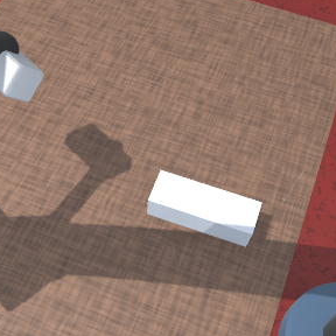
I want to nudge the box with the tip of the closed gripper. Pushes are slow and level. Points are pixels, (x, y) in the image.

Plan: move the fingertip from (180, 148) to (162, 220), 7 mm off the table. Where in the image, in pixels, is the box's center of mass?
(203, 208)

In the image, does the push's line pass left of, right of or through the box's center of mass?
Left of it

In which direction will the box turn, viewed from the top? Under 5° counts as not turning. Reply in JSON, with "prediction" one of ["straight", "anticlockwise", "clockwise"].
{"prediction": "anticlockwise"}
